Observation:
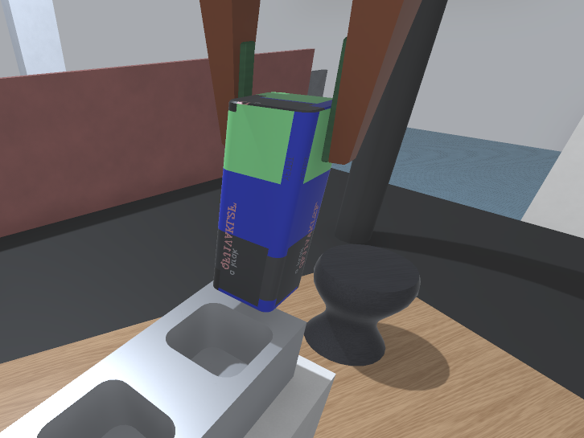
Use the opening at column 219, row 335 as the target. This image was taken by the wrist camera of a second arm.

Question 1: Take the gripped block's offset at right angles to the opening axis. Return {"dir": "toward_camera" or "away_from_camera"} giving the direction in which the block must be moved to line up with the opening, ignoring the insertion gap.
{"dir": "toward_camera"}
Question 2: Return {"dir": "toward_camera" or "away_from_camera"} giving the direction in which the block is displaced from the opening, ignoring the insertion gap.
{"dir": "away_from_camera"}
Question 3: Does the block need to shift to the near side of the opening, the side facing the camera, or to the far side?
near
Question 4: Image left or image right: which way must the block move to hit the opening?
Image left
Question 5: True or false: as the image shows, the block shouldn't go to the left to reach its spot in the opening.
False
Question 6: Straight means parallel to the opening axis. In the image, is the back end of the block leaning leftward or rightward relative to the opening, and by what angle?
Rightward, 3°
